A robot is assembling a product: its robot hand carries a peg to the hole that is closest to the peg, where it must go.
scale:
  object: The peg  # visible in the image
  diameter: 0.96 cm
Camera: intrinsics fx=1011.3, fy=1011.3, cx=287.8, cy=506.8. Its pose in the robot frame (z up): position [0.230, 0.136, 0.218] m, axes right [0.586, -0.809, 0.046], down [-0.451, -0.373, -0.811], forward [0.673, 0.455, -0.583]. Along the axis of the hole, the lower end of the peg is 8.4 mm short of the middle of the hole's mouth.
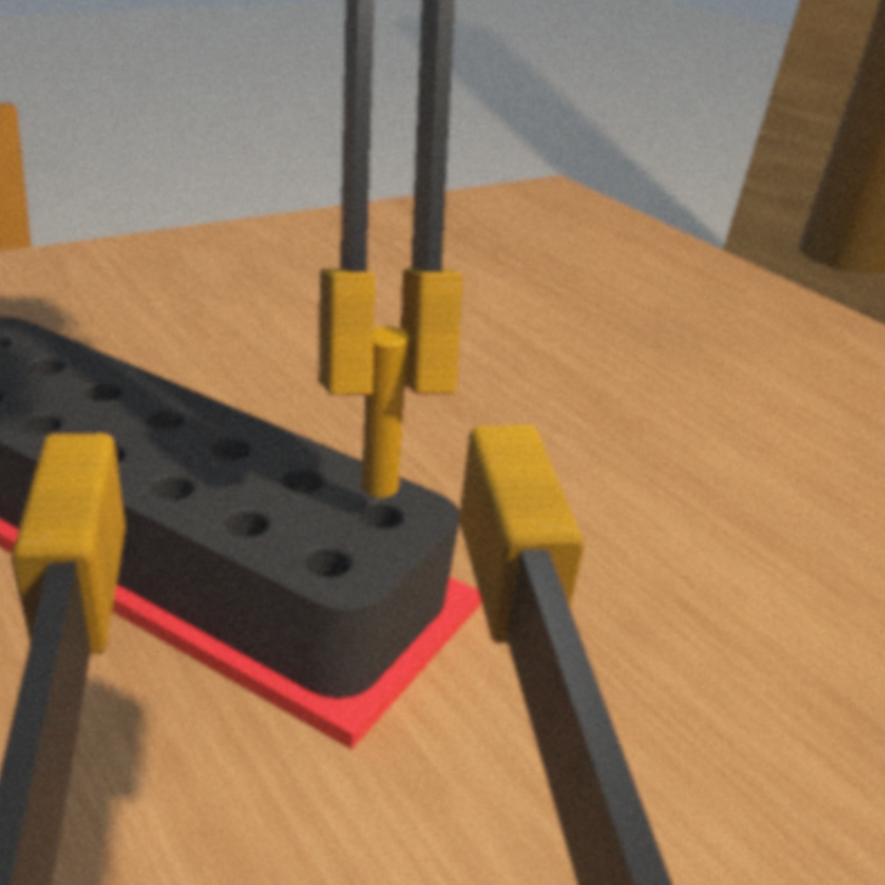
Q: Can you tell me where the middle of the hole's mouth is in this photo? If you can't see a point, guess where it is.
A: [381, 514]
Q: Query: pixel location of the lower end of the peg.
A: [379, 488]
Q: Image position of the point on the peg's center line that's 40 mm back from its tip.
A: [387, 351]
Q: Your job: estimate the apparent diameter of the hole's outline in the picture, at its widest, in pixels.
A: 43 px
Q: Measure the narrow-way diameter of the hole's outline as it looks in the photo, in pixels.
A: 25 px
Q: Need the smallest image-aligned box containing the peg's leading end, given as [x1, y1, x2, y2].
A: [363, 478, 395, 497]
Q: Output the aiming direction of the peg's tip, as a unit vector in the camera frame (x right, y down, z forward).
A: [0.01, 0.79, 0.61]
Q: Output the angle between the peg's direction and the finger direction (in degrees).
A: 21.4°
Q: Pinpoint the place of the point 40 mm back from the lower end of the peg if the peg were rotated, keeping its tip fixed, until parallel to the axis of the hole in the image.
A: [396, 348]
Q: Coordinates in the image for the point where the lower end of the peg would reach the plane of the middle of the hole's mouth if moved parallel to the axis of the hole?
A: [376, 514]
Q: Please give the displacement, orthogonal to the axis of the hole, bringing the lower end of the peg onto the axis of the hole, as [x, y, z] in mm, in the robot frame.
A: [0.9, -1.0, 0.0]
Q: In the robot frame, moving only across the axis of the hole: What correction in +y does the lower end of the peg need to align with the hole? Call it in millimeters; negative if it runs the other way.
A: -1.0
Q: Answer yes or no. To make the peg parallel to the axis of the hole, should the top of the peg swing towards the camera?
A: No
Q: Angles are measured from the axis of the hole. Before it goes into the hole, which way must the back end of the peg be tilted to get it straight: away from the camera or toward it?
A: The back end must be tilted 2.7° away from the camera.
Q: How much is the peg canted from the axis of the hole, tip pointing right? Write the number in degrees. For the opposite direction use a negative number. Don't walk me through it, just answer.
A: 2.9
